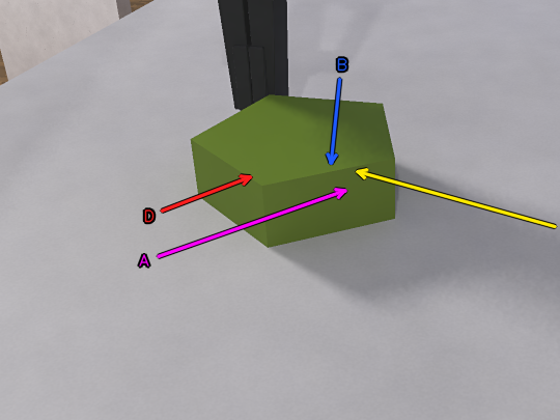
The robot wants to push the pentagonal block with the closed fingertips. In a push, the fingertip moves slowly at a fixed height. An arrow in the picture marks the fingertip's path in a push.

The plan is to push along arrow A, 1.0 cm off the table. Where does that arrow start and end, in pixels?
From (158, 256) to (344, 190)

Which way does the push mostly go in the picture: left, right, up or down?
right

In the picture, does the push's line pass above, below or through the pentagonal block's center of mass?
Below it

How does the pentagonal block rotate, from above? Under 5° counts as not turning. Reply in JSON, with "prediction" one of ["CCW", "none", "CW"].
{"prediction": "CCW"}
